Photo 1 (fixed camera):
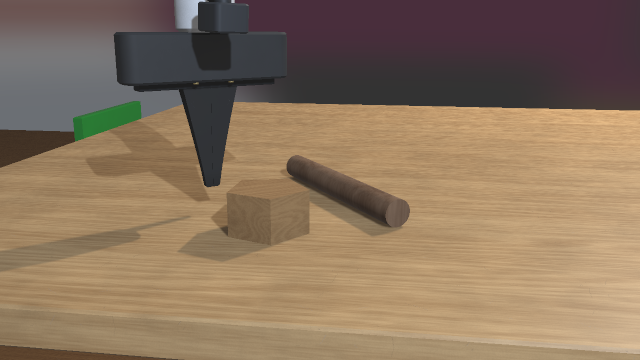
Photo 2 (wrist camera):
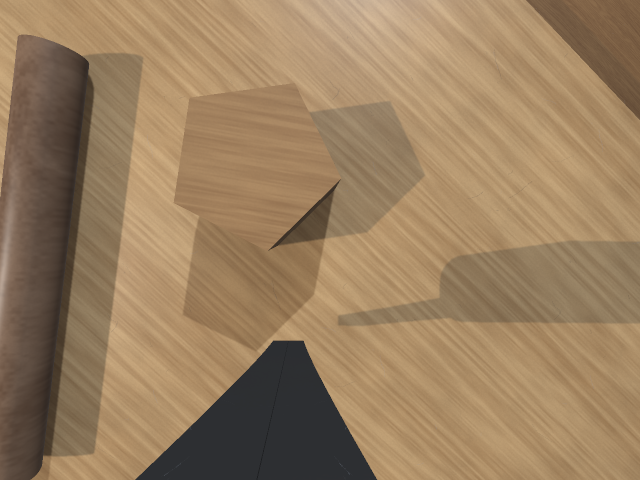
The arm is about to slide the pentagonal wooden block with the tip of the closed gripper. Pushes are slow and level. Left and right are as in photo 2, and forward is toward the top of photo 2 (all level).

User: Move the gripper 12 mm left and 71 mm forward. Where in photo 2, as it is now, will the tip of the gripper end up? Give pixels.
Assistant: [262, 190]

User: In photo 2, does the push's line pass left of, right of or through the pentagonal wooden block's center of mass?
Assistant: Through it

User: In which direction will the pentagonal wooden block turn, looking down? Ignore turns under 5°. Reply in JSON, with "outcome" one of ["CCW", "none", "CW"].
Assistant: {"outcome": "none"}

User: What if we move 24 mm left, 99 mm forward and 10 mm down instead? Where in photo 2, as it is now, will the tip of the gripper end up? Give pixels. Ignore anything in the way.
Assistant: [240, 133]

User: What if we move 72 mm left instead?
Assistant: [129, 346]

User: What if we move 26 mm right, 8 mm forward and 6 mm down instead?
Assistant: [344, 323]
